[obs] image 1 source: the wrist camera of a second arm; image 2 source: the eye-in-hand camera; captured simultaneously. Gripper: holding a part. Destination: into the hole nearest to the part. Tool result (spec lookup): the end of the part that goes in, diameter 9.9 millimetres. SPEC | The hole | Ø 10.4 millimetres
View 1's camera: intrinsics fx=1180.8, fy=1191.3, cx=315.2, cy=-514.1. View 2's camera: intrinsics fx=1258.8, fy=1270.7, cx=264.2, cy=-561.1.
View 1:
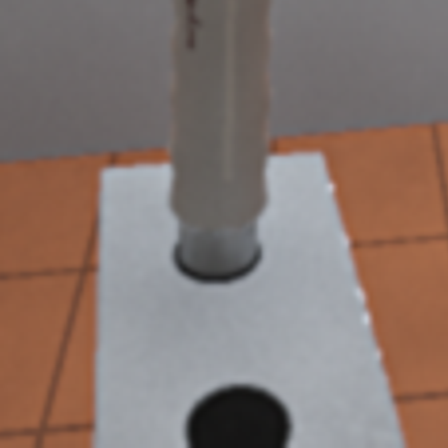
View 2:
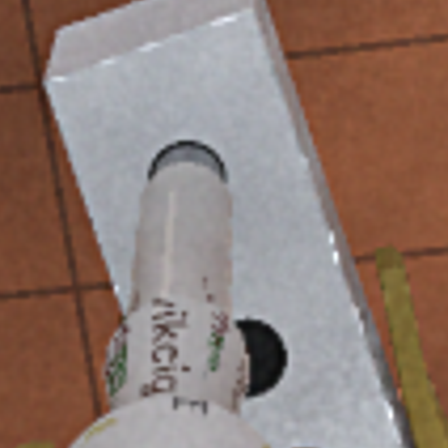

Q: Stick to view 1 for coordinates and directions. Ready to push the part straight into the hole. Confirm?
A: Yes. It's lined up and straight, so slide it straight in.
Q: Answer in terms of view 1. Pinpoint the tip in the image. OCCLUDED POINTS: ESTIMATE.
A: (217, 250)
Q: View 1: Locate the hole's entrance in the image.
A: (217, 253)
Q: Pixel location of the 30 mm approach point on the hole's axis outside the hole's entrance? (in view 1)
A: (222, 11)
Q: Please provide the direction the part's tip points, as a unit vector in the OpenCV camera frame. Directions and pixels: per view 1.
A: [-0.02, 1.00, 0.03]
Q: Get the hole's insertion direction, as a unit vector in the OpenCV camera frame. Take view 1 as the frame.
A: [-0.02, 1.00, 0.03]
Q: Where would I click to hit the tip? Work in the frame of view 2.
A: (187, 179)
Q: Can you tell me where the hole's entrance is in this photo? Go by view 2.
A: (187, 180)
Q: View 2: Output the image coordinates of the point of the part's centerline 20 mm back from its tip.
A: (182, 276)
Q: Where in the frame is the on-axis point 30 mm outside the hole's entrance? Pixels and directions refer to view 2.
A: (179, 334)
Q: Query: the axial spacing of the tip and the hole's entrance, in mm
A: 0.2
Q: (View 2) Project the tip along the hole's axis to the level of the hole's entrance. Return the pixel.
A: (187, 179)
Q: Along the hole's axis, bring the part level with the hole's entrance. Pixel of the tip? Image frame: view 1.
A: (217, 252)
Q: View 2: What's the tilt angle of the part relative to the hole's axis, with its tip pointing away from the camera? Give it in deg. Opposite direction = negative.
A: 0
